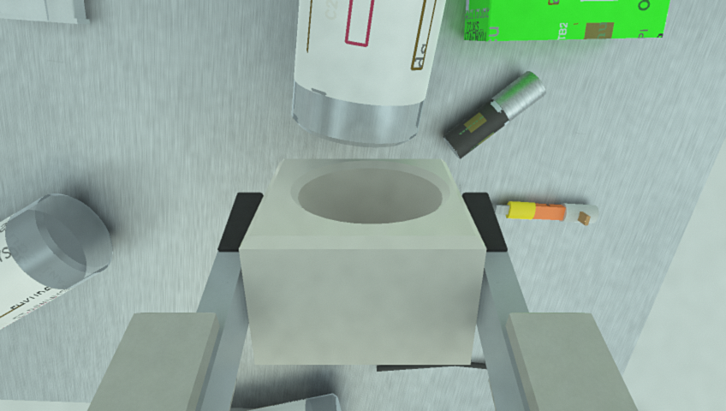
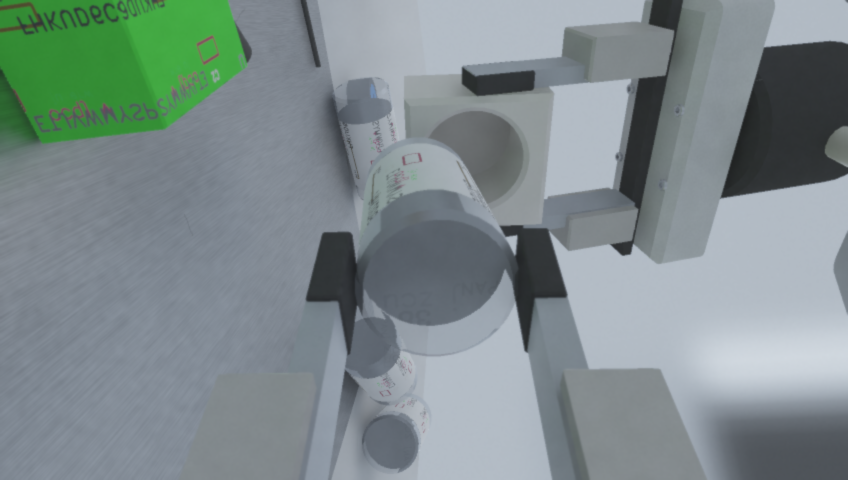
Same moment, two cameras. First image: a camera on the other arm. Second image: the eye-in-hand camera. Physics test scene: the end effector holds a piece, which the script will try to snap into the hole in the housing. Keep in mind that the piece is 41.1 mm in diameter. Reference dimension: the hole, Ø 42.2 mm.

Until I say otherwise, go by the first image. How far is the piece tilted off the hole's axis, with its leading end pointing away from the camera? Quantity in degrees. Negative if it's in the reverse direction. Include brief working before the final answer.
If it were straight, the piece would be seen about 74° from end-on
It's seen about 72° from end-on
Its tail end leans 74 - 72 = 2° closer to the camera, so its leading end points farther from the camera
=> +2
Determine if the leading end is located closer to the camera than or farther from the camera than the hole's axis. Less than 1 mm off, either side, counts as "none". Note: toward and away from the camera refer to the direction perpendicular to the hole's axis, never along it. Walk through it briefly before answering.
The first image: leading end at [354, 125], hole at [370, 187]
The second image: leading end at [417, 188], hole at [473, 163]
Let g be the gap along the axis, d the offset away from the first image's camera, and s the offset to the right in the first image
s ≈ -4.8 mm
In the first image it looks 20.0 mm out along the axis: 0.92 g + 0.39 d + 0.01 s = 20.0
In the second image it looks -23.6 mm across the axis (right is positive): -0.96 d + 0.27 s = -23.6
Solving: g = 11.9 mm, d = 23.2 mm
=> Farther
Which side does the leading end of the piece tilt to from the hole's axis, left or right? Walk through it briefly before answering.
Leading end at [354, 125]
30 mm back along its center line: [368, 28]
If it were straight, that would be at [353, 26]
The difference has a component of 14.6 px right
At about 3.38 px/mm, that's 14.6 / 3.38 = 4.3 mm
Its tail end leans asin(4.3 / 30) = 8° that way, so its leading end points left
=> Left
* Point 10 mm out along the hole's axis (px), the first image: [370, 154]
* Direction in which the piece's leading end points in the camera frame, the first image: [-0.14, 0.86, 0.48]
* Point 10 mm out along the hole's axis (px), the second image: [475, 172]
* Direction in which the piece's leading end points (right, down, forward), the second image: [-0.07, -0.39, 0.92]
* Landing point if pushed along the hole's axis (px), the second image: [417, 176]
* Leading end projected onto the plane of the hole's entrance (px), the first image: [354, 160]
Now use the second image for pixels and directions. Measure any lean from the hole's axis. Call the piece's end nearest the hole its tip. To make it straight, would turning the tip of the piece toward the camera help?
Yes
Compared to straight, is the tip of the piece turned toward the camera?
No
